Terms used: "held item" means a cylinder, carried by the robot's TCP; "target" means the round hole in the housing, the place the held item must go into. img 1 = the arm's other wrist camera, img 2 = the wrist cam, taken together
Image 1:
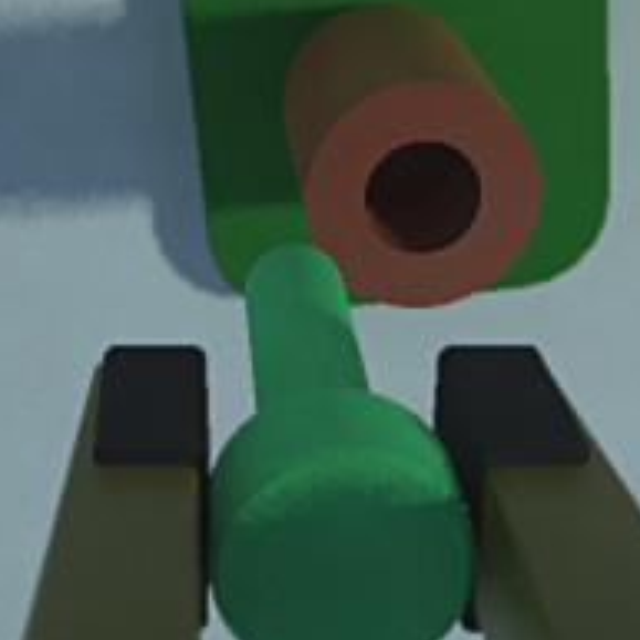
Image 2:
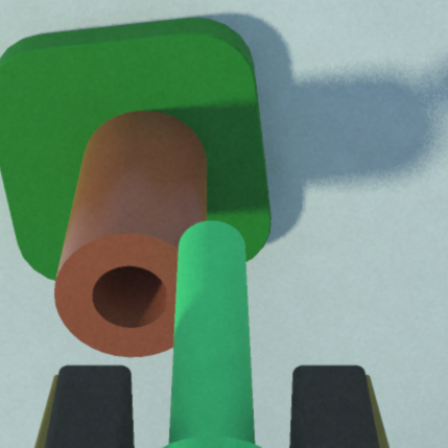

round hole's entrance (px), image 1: [422, 198]
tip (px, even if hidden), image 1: [293, 289]
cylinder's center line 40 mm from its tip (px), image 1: [333, 518]
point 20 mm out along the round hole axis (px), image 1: [460, 283]
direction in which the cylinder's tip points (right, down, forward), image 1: [0.00, -0.44, 0.90]
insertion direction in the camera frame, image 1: [0.00, -0.44, 0.90]
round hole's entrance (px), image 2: [130, 297]
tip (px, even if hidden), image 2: [211, 246]
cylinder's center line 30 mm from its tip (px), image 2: [211, 434]
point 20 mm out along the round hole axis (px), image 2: [116, 417]
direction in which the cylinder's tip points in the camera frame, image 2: [0.00, -0.41, 0.91]
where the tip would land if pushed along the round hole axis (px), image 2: [211, 245]
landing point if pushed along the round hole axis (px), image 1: [293, 288]
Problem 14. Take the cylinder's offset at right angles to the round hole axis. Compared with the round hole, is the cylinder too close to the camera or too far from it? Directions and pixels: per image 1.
Too far
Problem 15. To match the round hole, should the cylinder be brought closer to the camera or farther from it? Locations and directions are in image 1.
Closer
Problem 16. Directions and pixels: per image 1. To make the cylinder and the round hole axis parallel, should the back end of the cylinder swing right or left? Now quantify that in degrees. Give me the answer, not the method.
0°
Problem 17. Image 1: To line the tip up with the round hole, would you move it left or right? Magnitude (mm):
right, 11.9 mm
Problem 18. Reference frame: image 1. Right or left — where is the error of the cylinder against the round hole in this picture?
Left
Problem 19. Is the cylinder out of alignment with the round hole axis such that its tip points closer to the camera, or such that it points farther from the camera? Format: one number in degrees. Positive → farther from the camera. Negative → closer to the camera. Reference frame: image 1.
0
